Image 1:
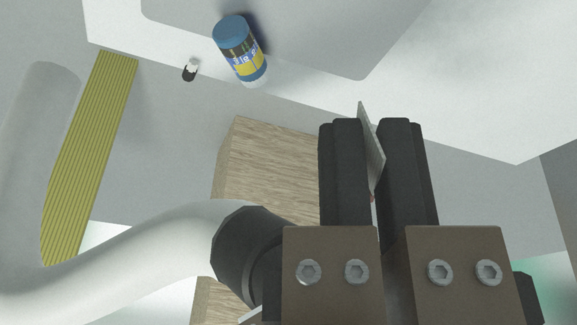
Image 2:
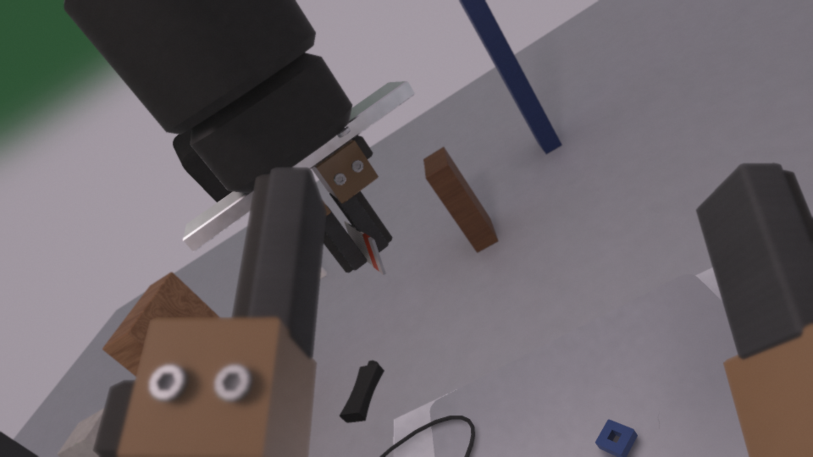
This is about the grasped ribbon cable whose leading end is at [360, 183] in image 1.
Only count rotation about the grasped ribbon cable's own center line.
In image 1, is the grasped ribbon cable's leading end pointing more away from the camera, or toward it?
away
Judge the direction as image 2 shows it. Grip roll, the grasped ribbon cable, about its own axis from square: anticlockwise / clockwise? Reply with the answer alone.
clockwise
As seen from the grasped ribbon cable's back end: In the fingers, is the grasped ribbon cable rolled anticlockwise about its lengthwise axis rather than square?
yes
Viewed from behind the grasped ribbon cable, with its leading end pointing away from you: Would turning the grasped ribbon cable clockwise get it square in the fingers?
yes
